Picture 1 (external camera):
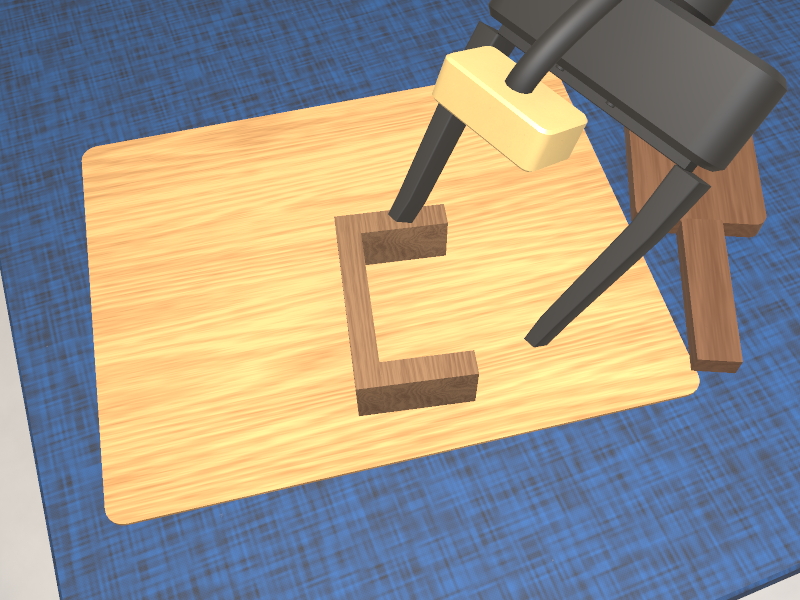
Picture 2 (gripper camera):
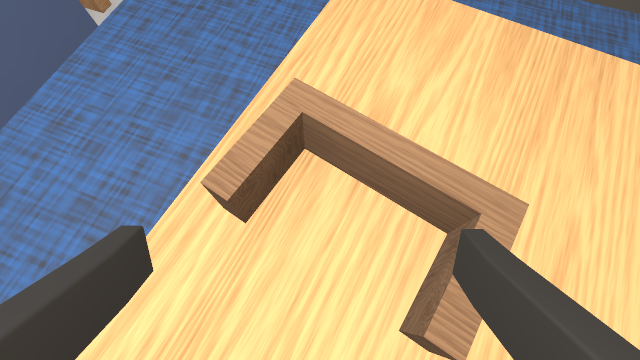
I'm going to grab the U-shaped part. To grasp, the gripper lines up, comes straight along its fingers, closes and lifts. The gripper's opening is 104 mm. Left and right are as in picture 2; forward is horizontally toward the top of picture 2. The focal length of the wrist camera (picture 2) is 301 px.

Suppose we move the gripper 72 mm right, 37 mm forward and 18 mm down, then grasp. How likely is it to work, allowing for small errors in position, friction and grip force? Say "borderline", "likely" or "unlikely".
borderline

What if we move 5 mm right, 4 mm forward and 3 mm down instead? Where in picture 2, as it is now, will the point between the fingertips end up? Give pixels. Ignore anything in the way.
[316, 240]

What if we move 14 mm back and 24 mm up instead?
[297, 292]
